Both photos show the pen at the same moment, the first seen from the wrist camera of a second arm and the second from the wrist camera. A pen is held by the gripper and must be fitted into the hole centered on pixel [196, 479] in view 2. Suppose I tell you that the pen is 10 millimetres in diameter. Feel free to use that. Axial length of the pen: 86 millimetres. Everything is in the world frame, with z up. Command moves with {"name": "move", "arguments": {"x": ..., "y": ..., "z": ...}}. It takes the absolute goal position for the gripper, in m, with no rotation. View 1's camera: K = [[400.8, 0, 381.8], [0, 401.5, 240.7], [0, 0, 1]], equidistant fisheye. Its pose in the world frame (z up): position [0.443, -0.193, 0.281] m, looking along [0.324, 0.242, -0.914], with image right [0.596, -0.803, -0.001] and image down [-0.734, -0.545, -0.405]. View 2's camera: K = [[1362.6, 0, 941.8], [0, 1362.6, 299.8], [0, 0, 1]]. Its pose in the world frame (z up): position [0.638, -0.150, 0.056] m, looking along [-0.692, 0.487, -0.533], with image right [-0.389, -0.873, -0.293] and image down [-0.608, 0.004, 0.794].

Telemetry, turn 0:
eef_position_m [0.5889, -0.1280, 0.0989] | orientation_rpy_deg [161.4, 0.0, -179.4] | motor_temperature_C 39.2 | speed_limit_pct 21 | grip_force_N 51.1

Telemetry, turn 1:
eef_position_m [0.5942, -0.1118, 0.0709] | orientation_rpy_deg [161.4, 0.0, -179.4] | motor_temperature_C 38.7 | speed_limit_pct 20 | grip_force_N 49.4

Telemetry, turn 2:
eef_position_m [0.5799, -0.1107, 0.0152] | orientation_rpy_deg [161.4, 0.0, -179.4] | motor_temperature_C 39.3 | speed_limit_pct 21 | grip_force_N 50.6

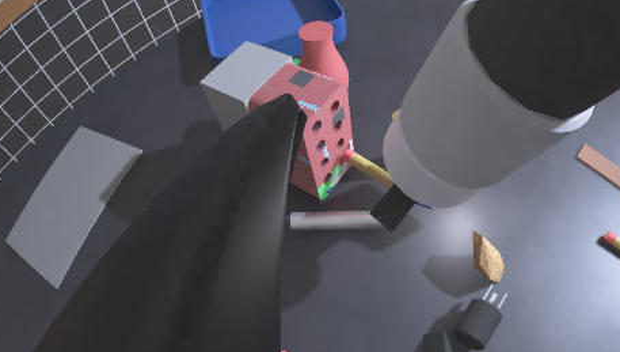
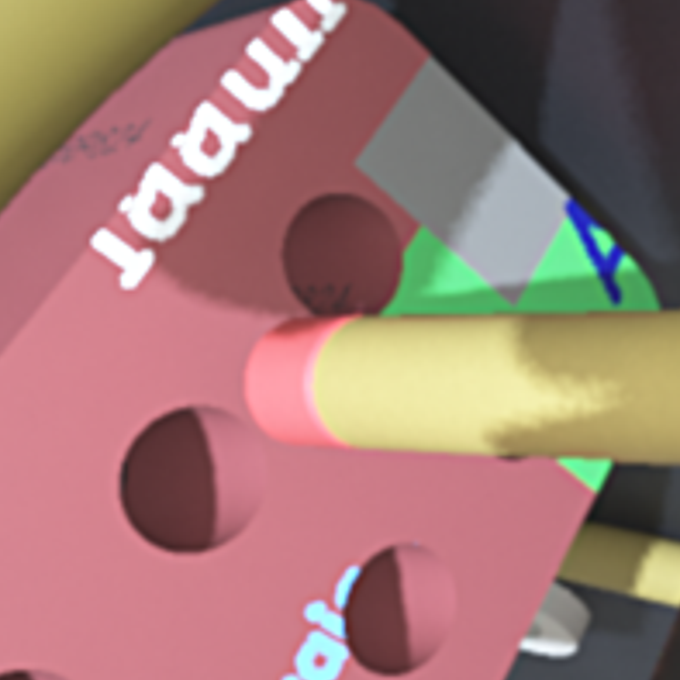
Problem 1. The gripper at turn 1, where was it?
[0.5942, -0.1118, 0.0709]
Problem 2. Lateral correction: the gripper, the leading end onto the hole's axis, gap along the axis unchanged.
{"name": "move", "arguments": {"x": 0.5802, "y": -0.1107, "z": 0.0244}}
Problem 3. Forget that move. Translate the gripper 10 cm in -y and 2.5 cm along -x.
{"name": "move", "arguments": {"x": 0.5549, "y": -0.2107, "z": 0.0152}}
